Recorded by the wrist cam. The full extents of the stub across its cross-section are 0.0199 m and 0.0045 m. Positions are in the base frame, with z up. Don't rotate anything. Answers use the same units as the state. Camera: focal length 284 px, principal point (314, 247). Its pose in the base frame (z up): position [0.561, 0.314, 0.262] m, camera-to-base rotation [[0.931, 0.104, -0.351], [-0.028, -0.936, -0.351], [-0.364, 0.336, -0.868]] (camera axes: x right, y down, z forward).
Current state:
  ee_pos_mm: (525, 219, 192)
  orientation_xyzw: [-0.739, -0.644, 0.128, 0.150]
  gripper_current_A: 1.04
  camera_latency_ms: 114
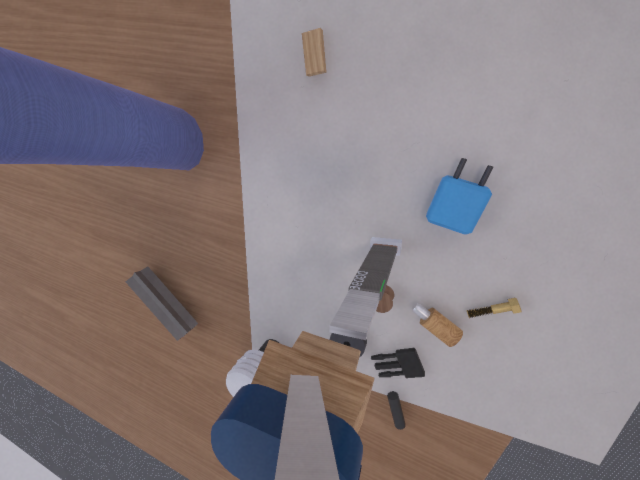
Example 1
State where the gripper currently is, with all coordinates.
(525, 219, 192)
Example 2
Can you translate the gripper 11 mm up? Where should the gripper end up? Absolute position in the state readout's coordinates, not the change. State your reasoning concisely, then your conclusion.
Now at (525, 219, 192)
Move by (0, 0, 11)
x: 525 + 0 = 525
y: 219 + 0 = 219
z: 192 + 11 = 203
=> (525, 219, 203)
